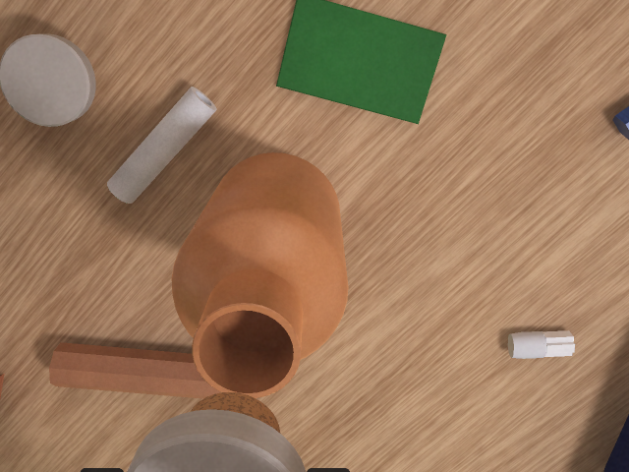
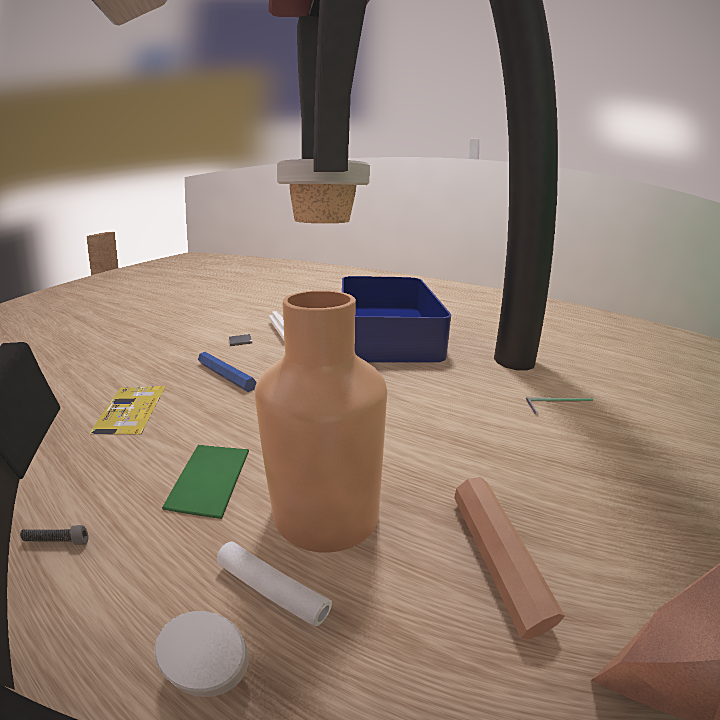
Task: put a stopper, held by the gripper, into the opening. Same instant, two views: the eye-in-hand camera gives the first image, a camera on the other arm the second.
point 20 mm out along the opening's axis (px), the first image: (237, 391)
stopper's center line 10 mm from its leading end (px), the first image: (225, 461)

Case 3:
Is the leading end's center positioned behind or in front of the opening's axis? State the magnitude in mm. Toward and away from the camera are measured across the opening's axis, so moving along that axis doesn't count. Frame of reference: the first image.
1.4 mm behind

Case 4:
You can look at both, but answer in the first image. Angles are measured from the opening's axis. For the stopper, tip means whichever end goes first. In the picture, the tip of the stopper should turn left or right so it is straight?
left
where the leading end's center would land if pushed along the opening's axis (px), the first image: (248, 357)
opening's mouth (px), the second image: (318, 299)
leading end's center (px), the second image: (321, 220)
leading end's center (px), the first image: (232, 432)
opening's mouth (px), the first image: (246, 352)
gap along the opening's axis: 34.9 mm
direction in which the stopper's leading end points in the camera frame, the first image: [0.04, -0.35, 0.94]
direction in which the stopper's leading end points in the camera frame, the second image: [-0.05, 0.91, 0.42]
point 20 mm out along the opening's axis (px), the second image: (318, 254)
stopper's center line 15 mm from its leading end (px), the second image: (322, 186)
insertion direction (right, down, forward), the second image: [-0.02, 0.92, 0.39]
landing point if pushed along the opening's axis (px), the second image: (322, 298)

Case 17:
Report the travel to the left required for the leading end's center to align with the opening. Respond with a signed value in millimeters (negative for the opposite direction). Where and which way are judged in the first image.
0.9

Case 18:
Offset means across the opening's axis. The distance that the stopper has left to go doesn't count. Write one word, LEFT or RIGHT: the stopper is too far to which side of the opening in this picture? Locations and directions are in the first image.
RIGHT

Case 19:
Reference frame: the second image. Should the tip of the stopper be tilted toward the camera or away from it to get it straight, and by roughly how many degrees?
Toward the camera, 2°

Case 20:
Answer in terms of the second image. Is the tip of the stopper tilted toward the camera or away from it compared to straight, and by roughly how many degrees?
Away from the camera, 2°

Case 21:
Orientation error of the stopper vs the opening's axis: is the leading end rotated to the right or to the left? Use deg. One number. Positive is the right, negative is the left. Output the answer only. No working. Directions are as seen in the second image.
-1

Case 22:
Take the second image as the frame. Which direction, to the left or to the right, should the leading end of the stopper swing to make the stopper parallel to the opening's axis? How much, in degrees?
1° right
